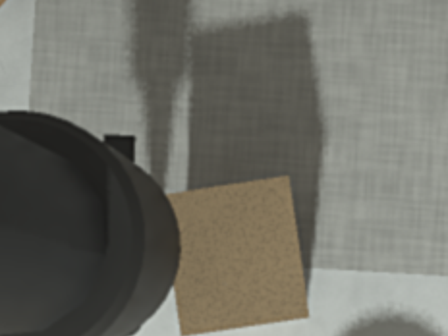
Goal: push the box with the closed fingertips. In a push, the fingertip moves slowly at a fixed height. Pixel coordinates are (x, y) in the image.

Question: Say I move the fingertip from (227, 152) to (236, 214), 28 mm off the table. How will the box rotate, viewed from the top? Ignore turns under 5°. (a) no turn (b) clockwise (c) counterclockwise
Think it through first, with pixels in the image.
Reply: In the image, it goes mostly down.
The center of mass is at (241, 257).
The push's line passes through the center of mass.
Pushing down, through the center of mass, slides it with almost no turn.
Answer: a
